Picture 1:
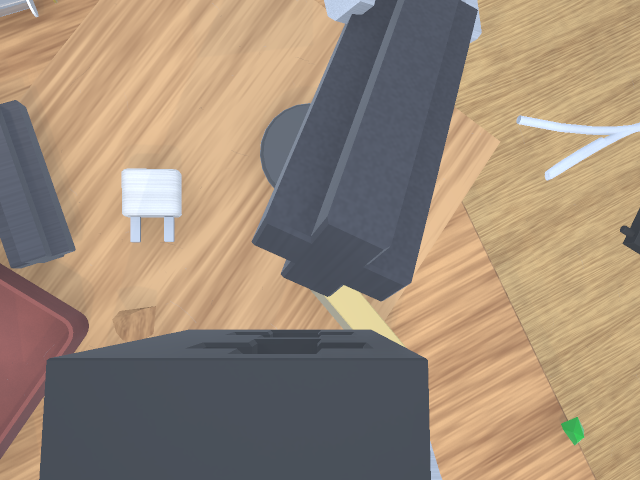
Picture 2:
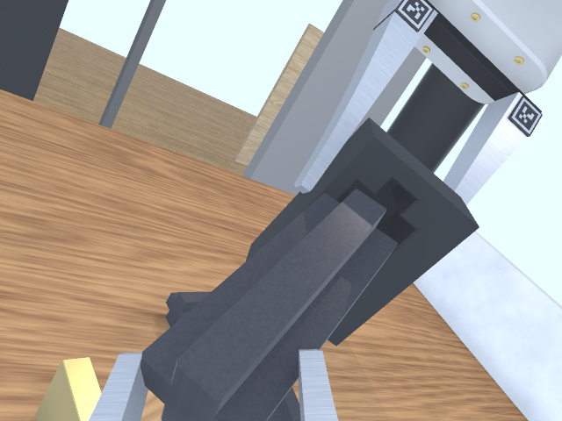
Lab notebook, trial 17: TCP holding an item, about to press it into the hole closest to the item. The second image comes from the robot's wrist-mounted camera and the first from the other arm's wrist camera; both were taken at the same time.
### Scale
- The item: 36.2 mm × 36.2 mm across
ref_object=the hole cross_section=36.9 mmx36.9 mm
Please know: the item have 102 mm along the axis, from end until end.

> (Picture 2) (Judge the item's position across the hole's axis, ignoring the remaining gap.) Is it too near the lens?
Yes
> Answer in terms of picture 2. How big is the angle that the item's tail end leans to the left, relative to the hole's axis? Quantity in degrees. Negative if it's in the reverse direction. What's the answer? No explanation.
28
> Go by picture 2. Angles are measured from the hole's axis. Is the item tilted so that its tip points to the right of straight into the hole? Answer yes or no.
yes
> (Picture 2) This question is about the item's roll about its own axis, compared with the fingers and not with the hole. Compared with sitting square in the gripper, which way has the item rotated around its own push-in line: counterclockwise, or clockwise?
It has rotated clockwise, by 20 degrees.
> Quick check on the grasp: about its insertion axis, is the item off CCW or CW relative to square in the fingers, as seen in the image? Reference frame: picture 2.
CW
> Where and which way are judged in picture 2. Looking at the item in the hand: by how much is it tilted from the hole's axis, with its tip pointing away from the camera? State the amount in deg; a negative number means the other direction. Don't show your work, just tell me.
-1
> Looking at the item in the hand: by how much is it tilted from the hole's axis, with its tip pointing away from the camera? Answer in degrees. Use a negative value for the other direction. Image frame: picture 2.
-1
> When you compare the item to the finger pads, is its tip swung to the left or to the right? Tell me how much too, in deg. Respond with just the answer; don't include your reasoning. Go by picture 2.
Right, 35 deg
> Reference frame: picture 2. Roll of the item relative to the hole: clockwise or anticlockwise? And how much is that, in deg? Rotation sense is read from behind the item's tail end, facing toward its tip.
Anticlockwise, 17 deg
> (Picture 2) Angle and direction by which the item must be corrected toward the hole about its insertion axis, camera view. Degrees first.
17° clockwise
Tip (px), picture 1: (327, 265)
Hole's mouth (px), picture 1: (282, 345)
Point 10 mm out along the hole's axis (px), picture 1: (282, 299)
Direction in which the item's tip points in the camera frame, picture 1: [-0.29, 0.83, -0.47]
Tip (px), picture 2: (354, 228)
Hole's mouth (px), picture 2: (375, 217)
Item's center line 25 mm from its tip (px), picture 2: (326, 259)
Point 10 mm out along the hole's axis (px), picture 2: (376, 227)
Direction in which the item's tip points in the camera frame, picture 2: [0.55, -0.45, 0.70]
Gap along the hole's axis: 18.0 mm
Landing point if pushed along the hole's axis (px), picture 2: (353, 209)
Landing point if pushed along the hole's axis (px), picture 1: (328, 343)
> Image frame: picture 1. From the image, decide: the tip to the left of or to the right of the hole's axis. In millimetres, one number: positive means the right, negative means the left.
10.3
